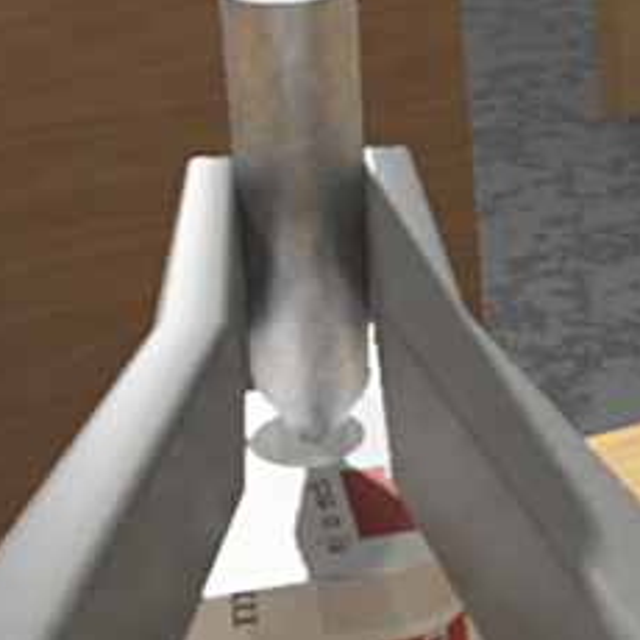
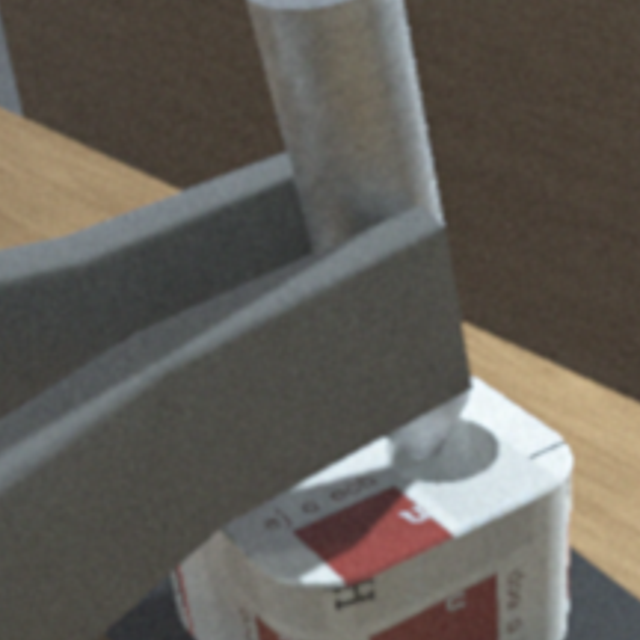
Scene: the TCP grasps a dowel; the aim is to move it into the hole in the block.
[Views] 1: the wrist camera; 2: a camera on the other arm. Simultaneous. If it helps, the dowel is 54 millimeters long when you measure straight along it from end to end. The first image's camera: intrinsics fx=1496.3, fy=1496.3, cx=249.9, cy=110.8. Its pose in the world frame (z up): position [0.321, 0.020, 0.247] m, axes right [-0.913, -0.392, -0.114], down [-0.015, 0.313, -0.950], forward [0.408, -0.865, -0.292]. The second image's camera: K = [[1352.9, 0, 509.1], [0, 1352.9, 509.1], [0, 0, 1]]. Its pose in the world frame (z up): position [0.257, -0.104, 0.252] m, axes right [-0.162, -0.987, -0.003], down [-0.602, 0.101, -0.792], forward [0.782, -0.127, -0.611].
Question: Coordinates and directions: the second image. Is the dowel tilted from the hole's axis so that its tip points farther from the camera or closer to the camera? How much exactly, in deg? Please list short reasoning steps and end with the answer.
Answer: If it were straight, the dowel would be seen about 55° from end-on
It's seen about 49° from end-on
Its rear end leans 55 - 49 = 6° closer to the camera, so its tip points farther from the camera
Final answer: 6° farther
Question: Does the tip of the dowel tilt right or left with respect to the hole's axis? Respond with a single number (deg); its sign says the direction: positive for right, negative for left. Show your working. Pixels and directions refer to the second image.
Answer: Tip at (424, 447)
30 mm back along its center line: (374, 219)
If it were straight, that would be at (412, 198)
The difference has a component of 38.7 px left
At about 10.23 px/mm, that's 38.7 / 10.23 = 3.8 mm
Its rear end leans asin(3.8 / 30) = 7° that way, so its tip points right
Final answer: 7
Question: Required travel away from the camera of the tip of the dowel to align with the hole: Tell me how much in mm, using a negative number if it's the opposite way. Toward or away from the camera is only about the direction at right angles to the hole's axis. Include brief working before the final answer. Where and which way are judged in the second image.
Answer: The second image: tip at (424, 447), hole at (441, 449)
The first image: tip at (316, 432), hole at (306, 437)
Let g be the gap along the axis, d the offset away from the second image's camera, and s the offset to the right in the second image
s ≈ -1.9 mm
In the second image it looks 0.3 mm out along the axis: 0.82 g + 0.57 d = 0.3
In the first image it looks 1.1 mm across the axis (right is positive): -0.87 d + 0.5 s = 1.1
Solving: g = 2.0 mm, d = -2.4 mm
Final answer: 2.4
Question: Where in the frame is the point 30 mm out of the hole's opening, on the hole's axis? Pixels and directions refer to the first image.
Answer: (277, 187)
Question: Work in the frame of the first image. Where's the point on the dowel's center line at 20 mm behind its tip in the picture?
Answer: (306, 280)
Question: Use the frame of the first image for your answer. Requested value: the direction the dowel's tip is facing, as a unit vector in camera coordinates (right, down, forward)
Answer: [0.07, 0.89, 0.45]
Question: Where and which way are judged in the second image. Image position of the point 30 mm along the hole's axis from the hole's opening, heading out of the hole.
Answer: (431, 206)
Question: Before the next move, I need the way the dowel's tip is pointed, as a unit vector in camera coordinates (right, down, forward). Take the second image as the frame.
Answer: [0.12, 0.70, 0.70]
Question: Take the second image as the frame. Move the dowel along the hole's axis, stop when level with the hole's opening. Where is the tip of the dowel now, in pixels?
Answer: (425, 461)
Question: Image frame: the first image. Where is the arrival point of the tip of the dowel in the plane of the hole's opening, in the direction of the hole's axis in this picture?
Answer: (317, 448)
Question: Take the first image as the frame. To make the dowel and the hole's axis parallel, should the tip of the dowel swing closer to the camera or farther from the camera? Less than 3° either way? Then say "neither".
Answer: Closer
